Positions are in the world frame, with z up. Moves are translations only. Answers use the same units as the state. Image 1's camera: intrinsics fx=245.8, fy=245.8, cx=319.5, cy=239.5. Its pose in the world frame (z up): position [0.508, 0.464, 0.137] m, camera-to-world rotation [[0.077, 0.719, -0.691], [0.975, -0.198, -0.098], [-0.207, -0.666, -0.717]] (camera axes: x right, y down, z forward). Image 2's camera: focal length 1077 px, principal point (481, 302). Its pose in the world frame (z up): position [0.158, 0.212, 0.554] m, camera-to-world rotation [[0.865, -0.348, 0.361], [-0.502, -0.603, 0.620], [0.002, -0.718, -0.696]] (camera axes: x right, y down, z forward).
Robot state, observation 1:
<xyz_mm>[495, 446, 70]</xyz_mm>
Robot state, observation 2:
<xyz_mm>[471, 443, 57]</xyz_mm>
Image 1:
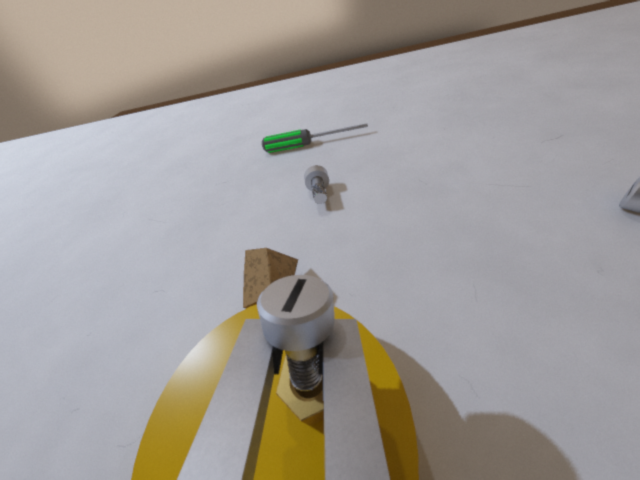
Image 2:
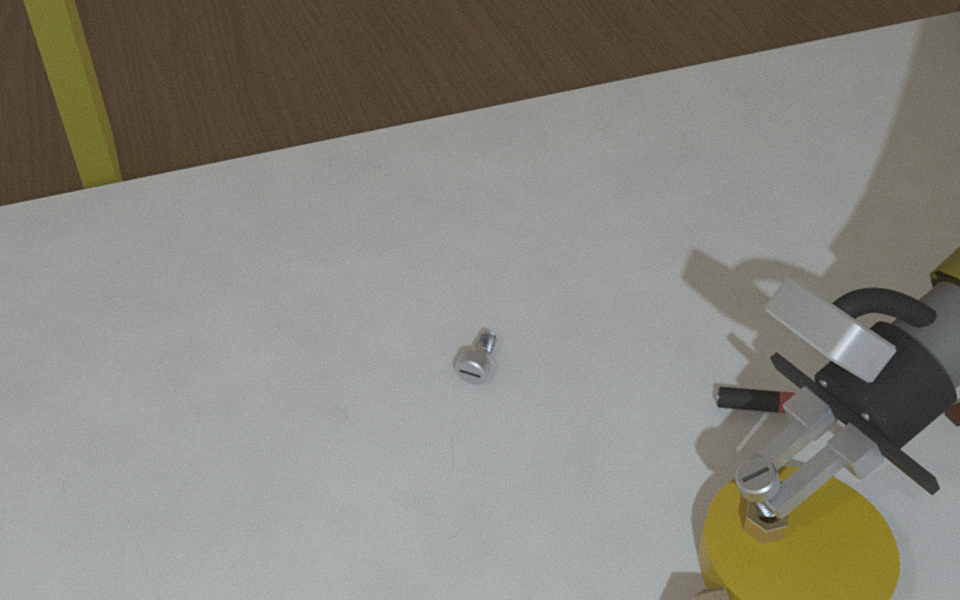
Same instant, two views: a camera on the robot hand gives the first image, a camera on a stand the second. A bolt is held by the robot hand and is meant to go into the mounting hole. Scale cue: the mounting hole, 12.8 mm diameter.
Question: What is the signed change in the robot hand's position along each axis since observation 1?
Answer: [-24, -3, -13]

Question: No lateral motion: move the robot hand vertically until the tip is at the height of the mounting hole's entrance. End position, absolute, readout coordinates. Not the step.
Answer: [471, 443, 53]
